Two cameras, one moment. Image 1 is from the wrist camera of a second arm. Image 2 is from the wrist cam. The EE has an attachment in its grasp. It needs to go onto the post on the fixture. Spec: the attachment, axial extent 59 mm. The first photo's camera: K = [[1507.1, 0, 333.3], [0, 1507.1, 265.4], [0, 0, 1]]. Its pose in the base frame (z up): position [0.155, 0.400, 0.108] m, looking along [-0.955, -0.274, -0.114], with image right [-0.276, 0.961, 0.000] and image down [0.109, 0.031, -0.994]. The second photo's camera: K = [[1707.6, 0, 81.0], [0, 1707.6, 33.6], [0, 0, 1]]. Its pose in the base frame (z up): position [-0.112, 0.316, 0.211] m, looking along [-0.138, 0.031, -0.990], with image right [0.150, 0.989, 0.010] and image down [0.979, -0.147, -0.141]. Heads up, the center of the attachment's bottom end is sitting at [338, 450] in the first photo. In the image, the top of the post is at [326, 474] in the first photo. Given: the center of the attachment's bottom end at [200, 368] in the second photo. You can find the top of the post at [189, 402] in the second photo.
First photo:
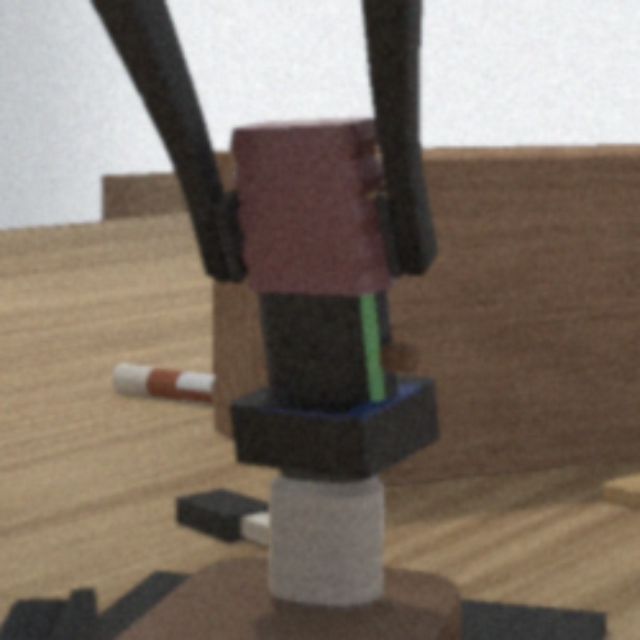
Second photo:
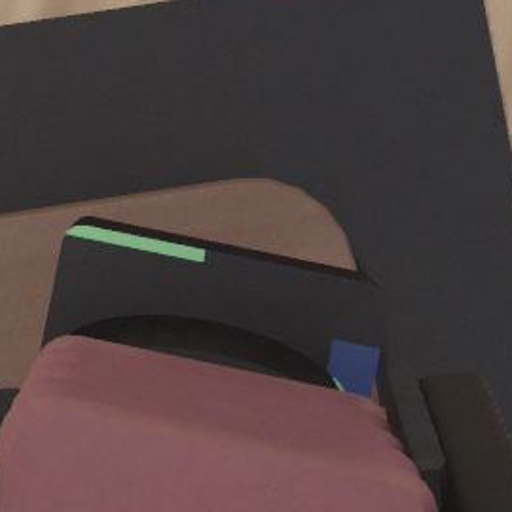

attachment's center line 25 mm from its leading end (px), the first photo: [323, 315]
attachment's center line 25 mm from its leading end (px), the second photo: [203, 418]
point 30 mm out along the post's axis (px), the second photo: [216, 429]
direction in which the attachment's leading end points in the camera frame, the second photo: [0.06, 0.03, 1.00]
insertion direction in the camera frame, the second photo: [-0.01, 0.14, 0.99]
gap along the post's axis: 4 mm
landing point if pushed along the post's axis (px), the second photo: [197, 366]
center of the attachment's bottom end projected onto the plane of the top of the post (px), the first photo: [338, 470]
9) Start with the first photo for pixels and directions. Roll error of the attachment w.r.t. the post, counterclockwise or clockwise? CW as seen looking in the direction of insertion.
clockwise
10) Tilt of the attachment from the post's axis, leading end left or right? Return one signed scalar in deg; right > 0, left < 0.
6
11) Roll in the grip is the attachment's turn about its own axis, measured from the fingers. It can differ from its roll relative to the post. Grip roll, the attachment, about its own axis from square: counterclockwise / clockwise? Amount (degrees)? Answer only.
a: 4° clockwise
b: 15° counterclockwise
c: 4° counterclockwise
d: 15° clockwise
d
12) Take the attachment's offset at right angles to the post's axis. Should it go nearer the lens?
Yes
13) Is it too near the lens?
No
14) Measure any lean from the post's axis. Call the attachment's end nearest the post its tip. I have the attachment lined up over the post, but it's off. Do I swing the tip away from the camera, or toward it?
Toward the camera.
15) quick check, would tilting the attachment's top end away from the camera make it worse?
no
